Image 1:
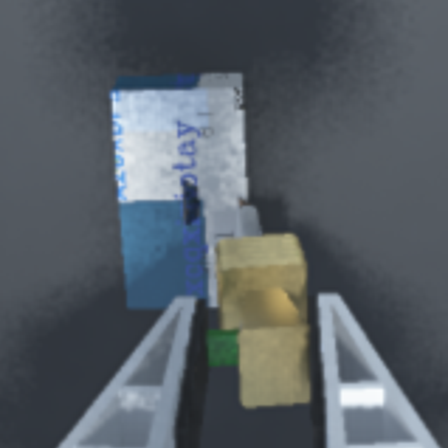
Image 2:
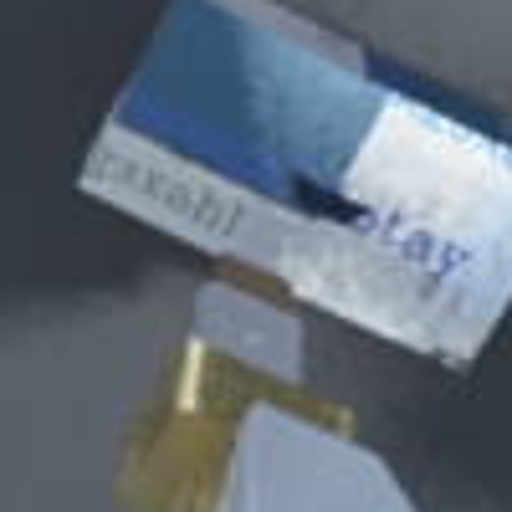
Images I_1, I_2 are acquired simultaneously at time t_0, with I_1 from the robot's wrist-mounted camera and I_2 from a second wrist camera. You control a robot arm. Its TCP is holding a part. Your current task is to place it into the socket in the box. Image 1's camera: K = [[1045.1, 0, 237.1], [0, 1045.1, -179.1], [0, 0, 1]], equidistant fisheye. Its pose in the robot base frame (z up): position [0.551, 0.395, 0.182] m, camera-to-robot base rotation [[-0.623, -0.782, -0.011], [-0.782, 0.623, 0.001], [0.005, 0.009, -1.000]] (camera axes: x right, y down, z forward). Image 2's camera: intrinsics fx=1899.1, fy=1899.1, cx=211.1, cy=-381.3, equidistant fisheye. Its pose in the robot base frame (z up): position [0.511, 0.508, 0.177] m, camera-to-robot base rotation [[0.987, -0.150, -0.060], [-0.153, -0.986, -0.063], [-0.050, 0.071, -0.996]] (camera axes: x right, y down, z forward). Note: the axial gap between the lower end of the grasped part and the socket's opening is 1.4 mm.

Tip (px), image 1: (244, 216)
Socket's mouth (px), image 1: (191, 202)
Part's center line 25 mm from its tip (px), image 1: (256, 275)
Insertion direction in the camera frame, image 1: [-0.01, -0.01, 1.00]
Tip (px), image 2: (253, 274)
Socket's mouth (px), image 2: (323, 201)
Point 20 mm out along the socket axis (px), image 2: (324, 288)
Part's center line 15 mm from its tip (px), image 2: (246, 352)
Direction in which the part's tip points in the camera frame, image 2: [0.06, -0.13, 0.99]
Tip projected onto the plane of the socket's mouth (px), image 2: (253, 268)
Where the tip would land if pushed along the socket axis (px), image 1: (244, 213)
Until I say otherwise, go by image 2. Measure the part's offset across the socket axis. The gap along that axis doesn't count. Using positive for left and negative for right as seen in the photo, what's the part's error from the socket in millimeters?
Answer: +6 mm
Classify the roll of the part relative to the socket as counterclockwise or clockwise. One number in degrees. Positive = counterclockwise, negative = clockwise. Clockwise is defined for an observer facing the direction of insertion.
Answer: 0
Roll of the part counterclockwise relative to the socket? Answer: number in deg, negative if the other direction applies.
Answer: 0
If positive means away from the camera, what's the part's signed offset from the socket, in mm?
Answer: +7 mm
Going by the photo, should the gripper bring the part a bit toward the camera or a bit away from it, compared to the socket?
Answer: A bit toward the camera, 7 mm.
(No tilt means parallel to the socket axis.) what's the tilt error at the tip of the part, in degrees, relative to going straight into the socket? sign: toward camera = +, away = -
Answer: +4°
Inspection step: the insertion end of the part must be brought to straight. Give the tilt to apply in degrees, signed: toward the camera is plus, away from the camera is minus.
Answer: -4°
